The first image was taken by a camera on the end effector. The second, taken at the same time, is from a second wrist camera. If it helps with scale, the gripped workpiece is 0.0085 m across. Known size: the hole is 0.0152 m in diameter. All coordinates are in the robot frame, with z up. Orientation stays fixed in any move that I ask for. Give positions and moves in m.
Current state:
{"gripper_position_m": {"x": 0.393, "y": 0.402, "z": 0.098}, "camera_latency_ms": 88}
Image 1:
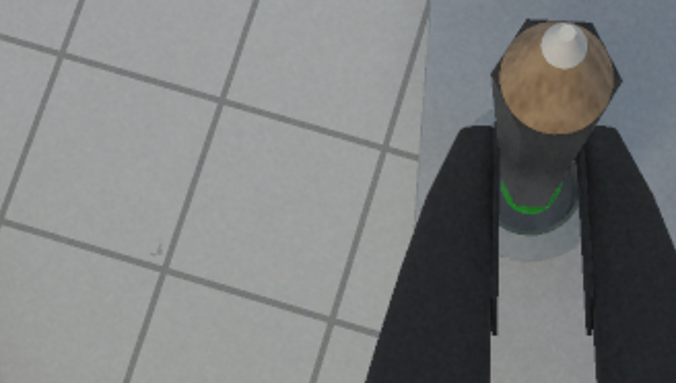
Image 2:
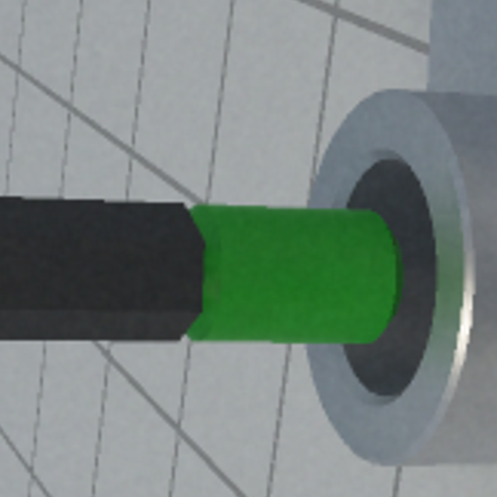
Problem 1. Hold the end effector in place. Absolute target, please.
{"x": 0.393, "y": 0.402, "z": 0.098}

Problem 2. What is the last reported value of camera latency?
88 ms
